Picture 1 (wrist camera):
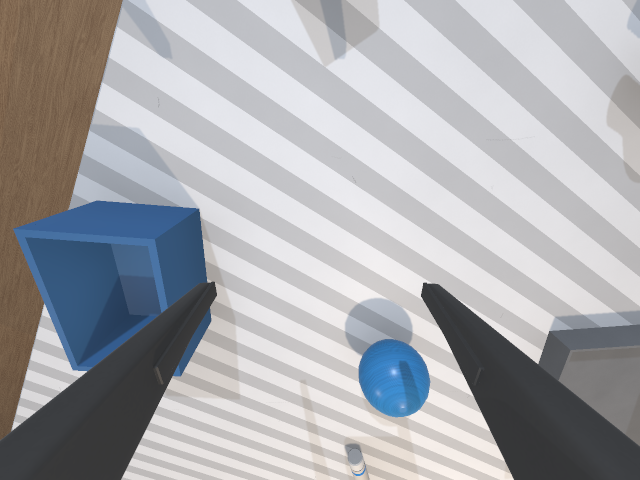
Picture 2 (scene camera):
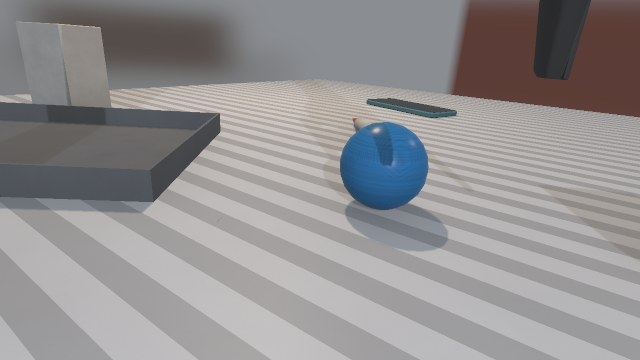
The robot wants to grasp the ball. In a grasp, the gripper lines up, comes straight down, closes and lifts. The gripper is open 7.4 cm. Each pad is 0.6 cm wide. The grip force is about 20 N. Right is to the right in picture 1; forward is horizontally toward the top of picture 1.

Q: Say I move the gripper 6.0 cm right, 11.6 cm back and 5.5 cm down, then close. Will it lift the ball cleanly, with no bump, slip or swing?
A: Yes
